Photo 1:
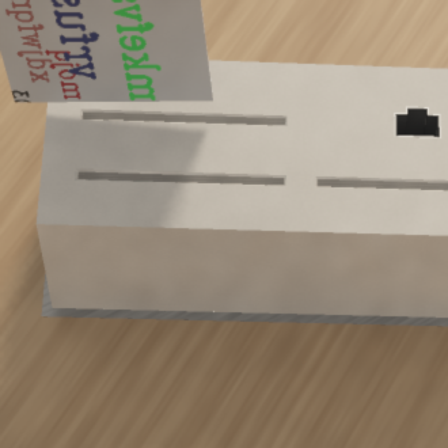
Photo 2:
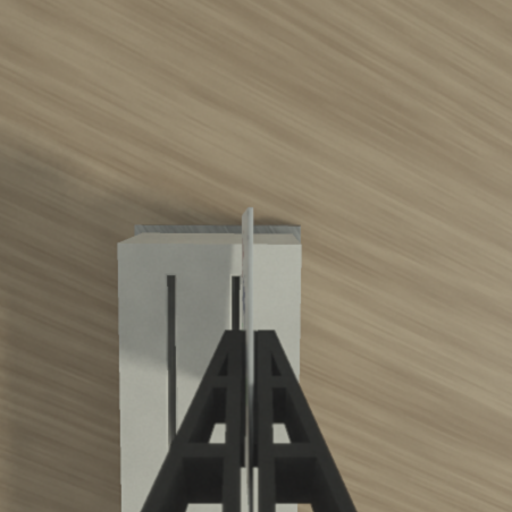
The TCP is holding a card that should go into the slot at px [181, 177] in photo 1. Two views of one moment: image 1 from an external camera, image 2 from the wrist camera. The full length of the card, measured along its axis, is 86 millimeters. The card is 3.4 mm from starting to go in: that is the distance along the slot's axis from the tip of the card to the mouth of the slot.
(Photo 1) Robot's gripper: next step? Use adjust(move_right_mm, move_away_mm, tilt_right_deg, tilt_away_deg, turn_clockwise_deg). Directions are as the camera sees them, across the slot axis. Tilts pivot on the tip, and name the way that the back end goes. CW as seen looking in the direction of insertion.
adjust(16.2, -24.1, 3, -2, 0)
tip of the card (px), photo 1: (114, 100)
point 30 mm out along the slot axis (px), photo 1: (177, 114)
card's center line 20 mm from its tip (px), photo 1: (105, 55)
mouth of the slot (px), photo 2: (171, 365)
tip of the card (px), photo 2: (243, 306)
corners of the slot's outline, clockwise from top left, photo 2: (166, 275), (175, 275), (176, 452), (168, 451)
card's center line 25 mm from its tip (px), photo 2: (244, 317)
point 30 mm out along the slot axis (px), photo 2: (157, 394)
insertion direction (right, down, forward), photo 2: [0.00, -0.11, 0.99]
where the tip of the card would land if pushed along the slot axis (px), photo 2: (243, 304)
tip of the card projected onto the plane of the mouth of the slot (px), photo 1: (115, 108)
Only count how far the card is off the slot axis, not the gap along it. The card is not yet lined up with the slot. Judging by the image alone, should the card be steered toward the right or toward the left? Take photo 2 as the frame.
Toward the left
